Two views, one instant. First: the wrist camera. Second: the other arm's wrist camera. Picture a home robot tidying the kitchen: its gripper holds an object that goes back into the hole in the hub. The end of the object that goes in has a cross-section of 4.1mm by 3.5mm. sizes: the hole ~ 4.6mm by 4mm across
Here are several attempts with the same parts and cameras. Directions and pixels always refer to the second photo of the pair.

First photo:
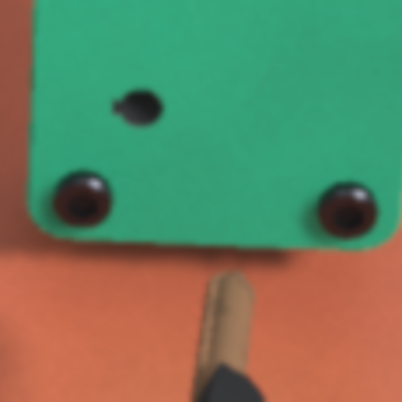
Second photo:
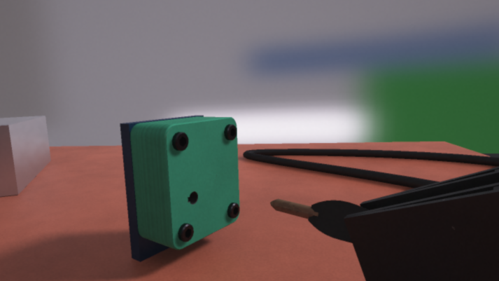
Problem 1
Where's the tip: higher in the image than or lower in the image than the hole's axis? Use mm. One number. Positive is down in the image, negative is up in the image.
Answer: -3.2
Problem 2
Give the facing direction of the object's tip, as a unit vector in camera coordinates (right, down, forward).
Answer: [-0.66, -0.09, 0.75]
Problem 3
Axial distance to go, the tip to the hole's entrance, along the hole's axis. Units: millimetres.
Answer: 25.1 mm

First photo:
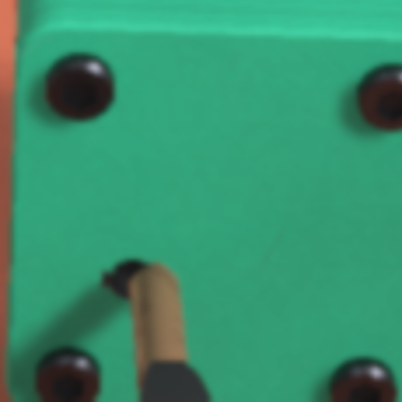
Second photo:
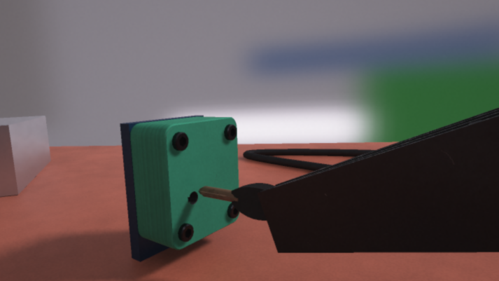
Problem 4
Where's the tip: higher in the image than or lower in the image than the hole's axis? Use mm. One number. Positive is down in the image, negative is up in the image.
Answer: -2.9
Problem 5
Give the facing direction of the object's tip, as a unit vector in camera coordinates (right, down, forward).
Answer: [-0.77, -0.06, 0.63]
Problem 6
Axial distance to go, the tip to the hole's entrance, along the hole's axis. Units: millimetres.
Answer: 1.5 mm

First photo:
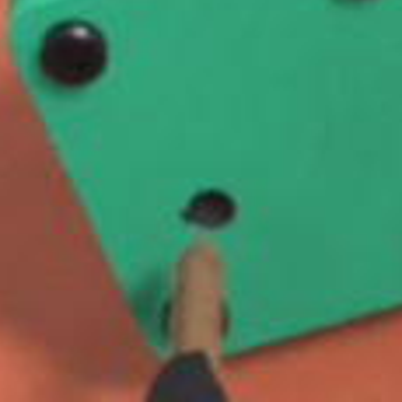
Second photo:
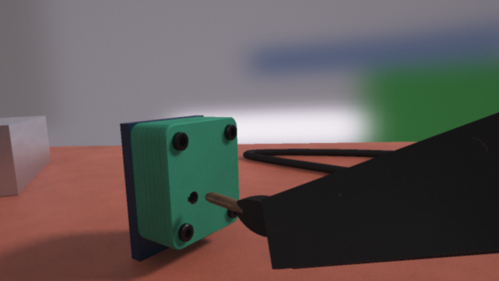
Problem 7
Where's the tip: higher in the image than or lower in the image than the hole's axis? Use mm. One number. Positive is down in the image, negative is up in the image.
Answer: -1.6
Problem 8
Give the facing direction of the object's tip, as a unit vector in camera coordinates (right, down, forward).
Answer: [-0.70, -0.14, 0.70]
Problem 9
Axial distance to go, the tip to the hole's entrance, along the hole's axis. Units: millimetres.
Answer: 6.5 mm
